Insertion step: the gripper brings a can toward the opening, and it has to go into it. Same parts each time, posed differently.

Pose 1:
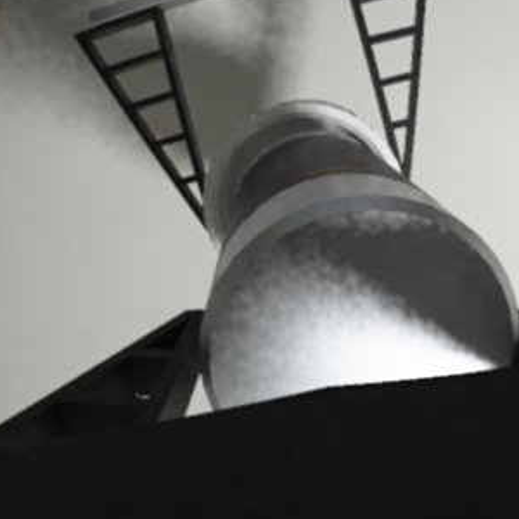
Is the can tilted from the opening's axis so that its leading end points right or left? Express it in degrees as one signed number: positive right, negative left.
-4.2

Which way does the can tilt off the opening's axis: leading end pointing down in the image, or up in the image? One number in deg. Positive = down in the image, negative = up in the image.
-0.2

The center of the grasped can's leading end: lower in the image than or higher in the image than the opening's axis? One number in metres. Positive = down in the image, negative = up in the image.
0.0009
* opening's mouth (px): [303, 205]
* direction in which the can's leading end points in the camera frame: [-0.07, -0.22, 0.97]

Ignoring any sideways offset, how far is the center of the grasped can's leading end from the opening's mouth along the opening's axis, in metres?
Can't tell exactly when looking along the axis: probably 0.0000 to 0.0230 m. A look from the side would settle it.

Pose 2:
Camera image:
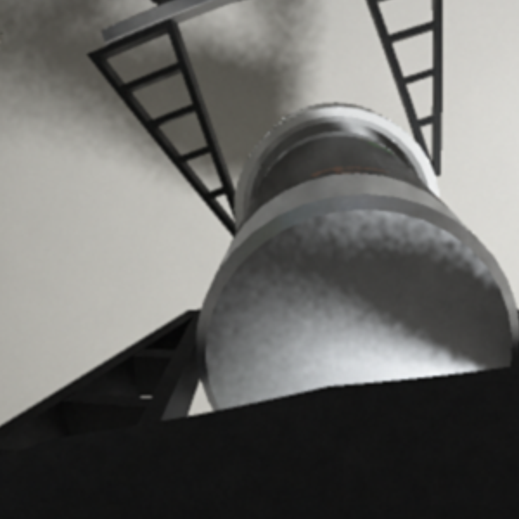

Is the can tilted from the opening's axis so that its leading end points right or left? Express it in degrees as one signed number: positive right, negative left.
0.0

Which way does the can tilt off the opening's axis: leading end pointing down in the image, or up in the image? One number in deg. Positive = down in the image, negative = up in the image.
0.0

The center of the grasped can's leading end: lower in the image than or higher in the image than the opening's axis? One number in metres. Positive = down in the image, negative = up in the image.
0.0000
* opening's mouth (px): [337, 210]
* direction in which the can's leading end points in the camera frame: [0.00, -0.21, 0.98]

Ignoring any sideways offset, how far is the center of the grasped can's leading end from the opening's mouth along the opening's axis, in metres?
Can't tell exactly when looking along the axis: probably 0.0000 to 0.0190 m. A look from the side would settle it.

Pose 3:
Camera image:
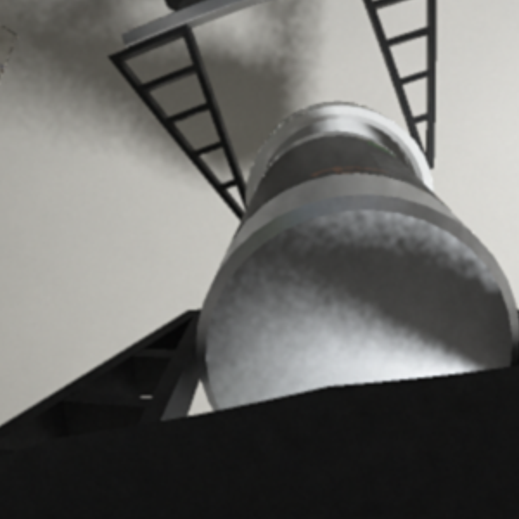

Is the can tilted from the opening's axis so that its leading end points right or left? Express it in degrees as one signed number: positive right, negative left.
0.0

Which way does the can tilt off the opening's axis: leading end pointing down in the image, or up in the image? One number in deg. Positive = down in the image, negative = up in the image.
0.0

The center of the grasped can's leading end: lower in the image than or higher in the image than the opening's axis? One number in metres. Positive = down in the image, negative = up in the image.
-0.0007
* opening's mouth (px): [340, 200]
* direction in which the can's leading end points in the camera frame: [0.00, -0.22, 0.98]

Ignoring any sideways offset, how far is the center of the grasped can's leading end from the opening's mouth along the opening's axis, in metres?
Can't tell exactly when looking along the axis: probably 0.0170 to 0.0410 m. A look from the side would settle it.

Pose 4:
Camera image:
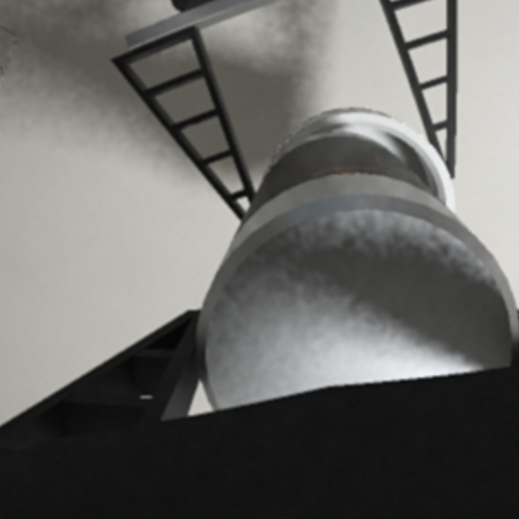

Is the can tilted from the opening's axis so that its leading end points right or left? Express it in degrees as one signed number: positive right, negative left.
0.0

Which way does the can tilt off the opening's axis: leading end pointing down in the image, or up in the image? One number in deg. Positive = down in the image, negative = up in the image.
0.0

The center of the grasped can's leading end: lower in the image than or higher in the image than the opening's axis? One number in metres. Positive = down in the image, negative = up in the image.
-0.0022
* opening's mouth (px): [357, 212]
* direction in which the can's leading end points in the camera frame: [0.00, -0.21, 0.98]

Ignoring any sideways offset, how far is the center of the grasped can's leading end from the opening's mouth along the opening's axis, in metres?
Can't tell exactly when looking along the axis: probably 0.0040 to 0.0270 m. A look from the side would settle it.

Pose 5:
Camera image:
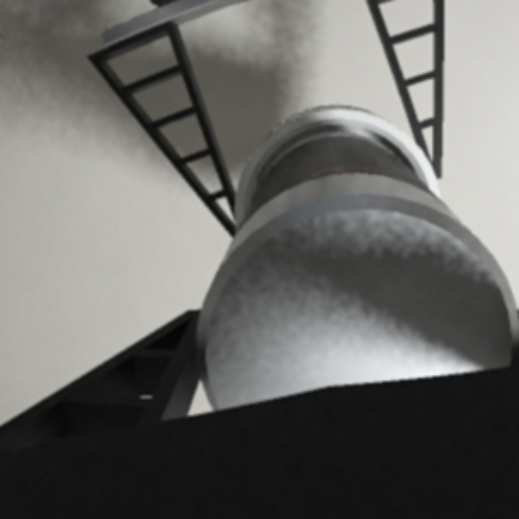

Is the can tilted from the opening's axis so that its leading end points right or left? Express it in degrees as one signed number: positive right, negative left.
0.0

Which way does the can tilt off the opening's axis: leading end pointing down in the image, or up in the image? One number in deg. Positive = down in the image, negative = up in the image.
0.0

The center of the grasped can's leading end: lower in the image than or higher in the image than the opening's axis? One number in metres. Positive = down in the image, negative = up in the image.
-0.0007
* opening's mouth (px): [338, 213]
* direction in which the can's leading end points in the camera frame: [0.00, -0.21, 0.98]

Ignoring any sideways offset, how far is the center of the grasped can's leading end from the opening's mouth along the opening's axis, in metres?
Can't tell exactly when looking along the axis: probably 0.0000 to 0.0180 m. A look from the side would settle it.

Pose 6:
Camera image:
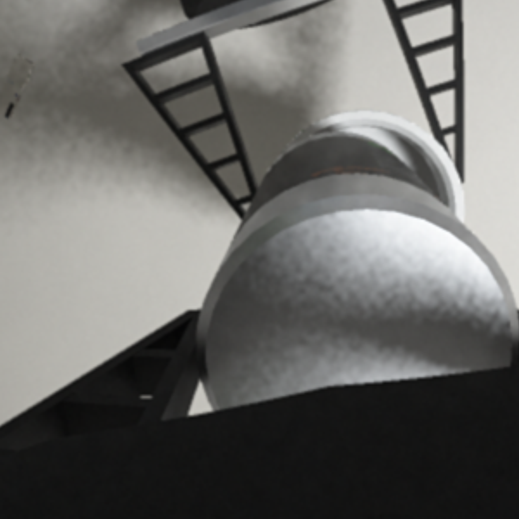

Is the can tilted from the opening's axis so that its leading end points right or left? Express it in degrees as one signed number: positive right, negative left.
-1.6

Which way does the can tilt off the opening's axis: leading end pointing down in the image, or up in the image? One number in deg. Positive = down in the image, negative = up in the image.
-6.7

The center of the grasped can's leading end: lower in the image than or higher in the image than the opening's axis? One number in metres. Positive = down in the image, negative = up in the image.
-0.0005
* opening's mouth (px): [364, 212]
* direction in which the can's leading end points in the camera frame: [0.00, -0.21, 0.98]

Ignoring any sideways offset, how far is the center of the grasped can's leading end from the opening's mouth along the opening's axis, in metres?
Can't tell exactly when looking along the axis: probably 0.0000 to 0.0230 m. A look from the side would settle it.

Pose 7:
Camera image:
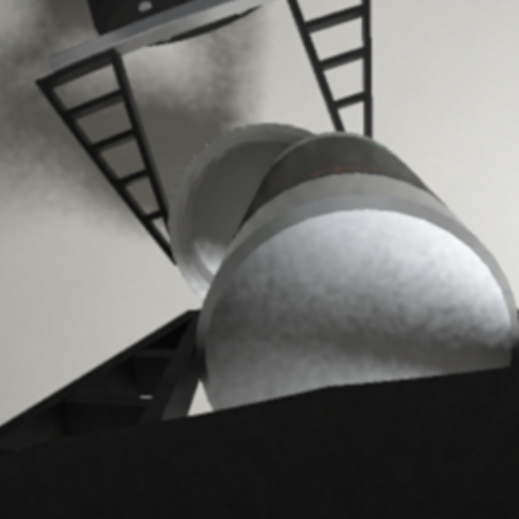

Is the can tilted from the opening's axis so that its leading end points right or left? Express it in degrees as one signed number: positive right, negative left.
3.6

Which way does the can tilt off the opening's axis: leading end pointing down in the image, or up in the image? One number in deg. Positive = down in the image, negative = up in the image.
-9.0

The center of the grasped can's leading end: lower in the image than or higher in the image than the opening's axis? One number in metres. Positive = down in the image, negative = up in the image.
-0.0047
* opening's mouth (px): [269, 225]
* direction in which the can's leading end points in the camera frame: [0.00, -0.21, 0.98]

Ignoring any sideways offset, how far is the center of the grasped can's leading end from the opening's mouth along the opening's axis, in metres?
Can't tell exactly when looking along the axis: probably 0.0010 to 0.0230 m. A look from the side would settle it.

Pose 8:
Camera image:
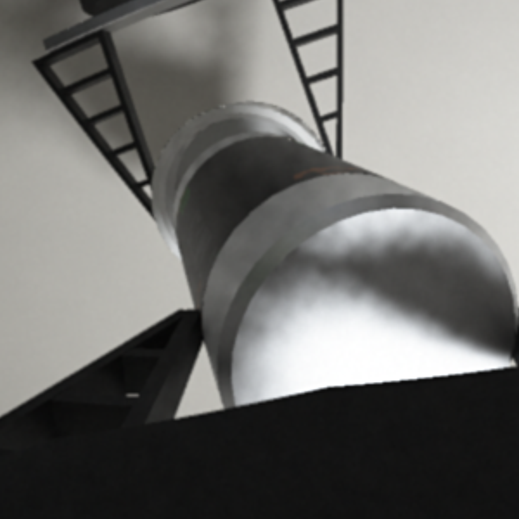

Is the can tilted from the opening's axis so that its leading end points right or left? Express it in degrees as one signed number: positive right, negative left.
-16.2

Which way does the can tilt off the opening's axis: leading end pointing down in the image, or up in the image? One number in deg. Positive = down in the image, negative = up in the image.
-0.5

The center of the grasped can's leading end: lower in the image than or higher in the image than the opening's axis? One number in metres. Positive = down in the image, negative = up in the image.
-0.0003
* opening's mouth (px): [241, 198]
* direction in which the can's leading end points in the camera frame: [-0.27, -0.21, 0.94]

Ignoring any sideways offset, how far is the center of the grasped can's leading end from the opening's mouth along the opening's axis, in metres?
Can't tell exactly when looking along the axis: probably 0.0230 to 0.0480 m. A look from the side would settle it.
